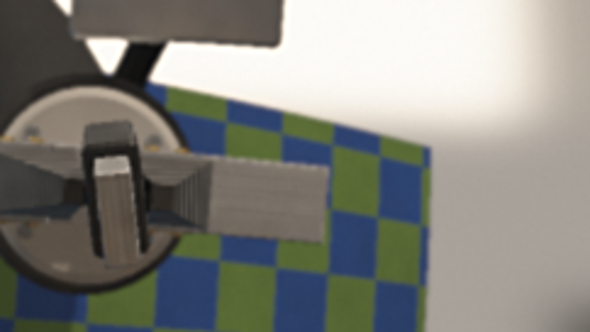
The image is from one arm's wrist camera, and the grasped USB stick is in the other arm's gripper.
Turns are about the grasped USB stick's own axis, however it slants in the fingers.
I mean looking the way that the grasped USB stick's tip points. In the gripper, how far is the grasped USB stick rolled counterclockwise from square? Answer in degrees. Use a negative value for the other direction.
-11
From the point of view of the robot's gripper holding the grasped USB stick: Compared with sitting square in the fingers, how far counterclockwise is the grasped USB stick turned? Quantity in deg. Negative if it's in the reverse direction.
-11
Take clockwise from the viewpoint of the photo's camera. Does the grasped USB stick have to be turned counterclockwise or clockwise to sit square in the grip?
clockwise
